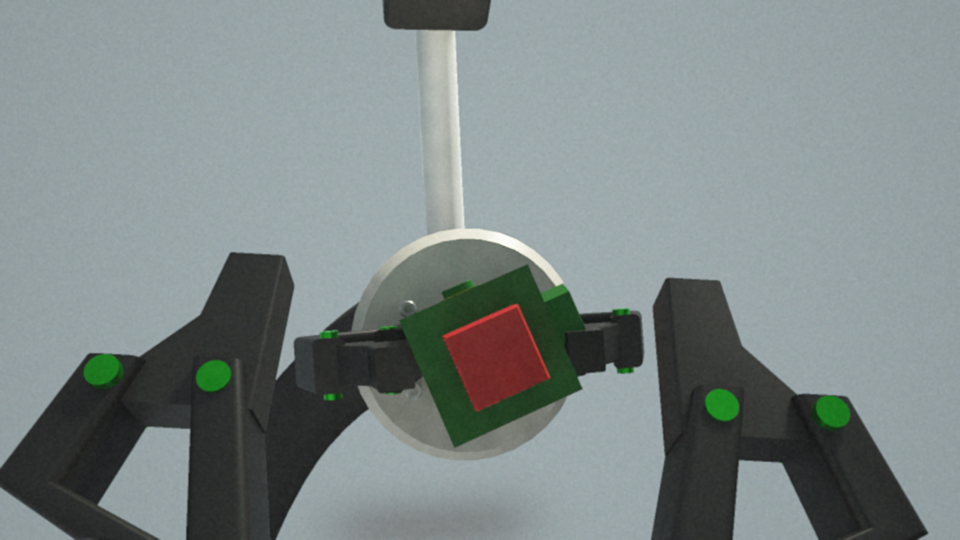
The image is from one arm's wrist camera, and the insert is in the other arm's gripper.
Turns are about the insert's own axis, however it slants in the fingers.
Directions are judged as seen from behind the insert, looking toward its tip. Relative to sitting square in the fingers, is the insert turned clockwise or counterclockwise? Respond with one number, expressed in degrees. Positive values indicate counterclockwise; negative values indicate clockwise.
-19.3

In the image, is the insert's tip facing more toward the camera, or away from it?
Toward

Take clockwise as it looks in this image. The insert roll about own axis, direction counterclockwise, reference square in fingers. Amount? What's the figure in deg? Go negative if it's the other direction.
19.3

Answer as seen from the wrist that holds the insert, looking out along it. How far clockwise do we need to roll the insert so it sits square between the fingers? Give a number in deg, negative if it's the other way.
-19.3

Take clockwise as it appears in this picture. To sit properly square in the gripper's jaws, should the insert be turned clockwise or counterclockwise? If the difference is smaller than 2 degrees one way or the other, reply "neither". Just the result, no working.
Clockwise
